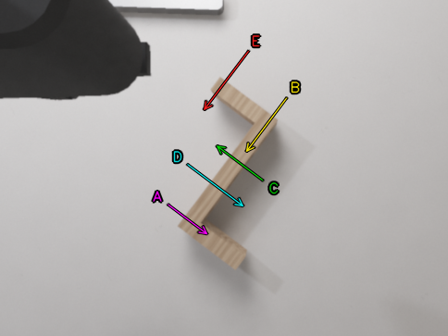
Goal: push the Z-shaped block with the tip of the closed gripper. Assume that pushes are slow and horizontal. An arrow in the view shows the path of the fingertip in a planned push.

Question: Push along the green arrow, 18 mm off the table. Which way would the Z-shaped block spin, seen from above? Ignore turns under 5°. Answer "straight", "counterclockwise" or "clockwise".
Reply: counterclockwise

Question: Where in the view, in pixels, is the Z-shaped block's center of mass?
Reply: (229, 172)

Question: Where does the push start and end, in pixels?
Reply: From (262, 180) to (217, 146)
